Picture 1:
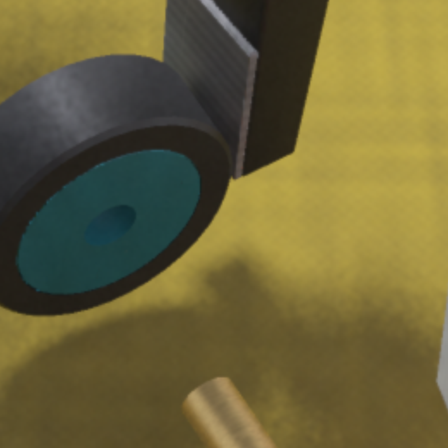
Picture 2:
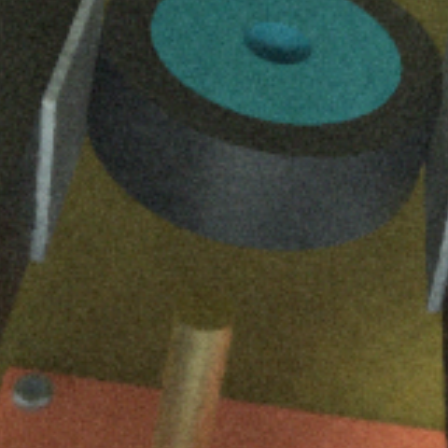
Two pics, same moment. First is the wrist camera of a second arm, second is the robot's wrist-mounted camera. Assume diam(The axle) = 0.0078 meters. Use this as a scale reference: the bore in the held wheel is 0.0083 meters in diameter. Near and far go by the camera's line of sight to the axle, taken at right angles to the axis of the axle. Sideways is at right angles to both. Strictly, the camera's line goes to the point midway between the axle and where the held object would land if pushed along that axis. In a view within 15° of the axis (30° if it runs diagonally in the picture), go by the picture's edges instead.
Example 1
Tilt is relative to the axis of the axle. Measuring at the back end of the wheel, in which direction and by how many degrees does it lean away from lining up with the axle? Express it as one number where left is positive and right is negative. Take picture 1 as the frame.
-2.2°
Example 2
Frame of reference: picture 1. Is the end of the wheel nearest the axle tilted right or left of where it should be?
left
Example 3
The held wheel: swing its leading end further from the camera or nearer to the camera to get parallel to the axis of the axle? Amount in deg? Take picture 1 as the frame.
further, 1.0 degrees
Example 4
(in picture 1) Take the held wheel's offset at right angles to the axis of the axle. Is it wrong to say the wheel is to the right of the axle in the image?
No
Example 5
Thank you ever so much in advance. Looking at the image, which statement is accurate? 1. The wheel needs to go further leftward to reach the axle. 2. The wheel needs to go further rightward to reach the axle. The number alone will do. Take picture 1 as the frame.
1
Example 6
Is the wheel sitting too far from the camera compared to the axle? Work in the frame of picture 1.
No
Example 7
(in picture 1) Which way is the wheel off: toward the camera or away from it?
Toward the camera, 0.9 mm.
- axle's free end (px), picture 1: (206, 396)
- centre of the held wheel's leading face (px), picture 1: (110, 225)
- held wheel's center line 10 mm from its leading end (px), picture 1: (79, 176)
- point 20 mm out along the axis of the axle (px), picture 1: (133, 289)
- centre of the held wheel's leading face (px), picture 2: (255, 135)
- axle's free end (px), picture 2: (205, 309)
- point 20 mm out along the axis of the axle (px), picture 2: (228, 189)
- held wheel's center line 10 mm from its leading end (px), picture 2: (271, 67)
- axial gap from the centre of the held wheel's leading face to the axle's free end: 30.2 mm
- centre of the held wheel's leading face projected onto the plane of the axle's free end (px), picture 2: (219, 321)
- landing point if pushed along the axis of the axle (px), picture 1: (219, 383)
